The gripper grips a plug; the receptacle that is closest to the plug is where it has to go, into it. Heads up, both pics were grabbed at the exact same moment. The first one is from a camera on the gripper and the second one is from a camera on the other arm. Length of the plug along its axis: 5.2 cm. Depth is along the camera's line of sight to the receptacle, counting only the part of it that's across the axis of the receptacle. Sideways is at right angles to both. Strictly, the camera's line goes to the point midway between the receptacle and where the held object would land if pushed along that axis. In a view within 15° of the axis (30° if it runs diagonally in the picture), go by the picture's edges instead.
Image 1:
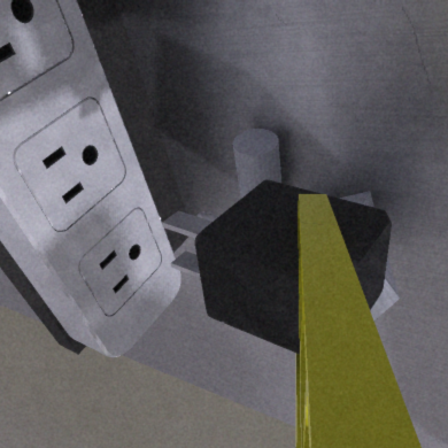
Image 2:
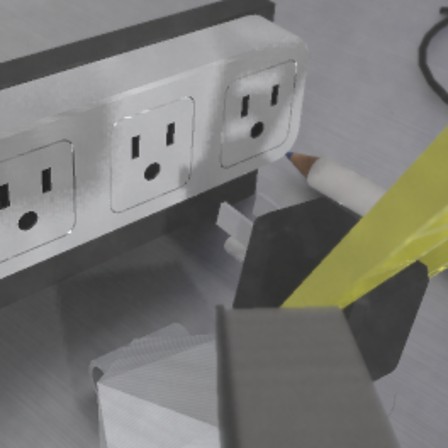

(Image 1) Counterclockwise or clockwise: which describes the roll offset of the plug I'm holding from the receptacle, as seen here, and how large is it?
Clockwise, 10.0°.
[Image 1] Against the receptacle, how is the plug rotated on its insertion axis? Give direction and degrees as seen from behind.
Clockwise 10.0°
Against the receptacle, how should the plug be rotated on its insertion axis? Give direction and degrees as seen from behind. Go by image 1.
Anticlockwise 10.0°
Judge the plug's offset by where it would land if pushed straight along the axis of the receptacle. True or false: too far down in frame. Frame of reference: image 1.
True
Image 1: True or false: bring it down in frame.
False
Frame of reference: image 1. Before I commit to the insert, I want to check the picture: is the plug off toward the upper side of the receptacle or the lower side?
It's off toward the lower side in the picture.
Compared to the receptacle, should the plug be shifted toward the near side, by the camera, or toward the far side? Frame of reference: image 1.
Toward the near side, 1.5 mm.
